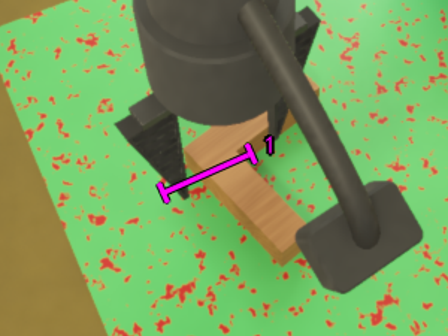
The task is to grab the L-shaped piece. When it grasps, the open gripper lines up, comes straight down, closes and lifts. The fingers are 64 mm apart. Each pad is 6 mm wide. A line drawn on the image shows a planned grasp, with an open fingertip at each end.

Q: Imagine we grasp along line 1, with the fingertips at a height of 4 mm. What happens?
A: A finger hits the L-shaped piece on the way in.
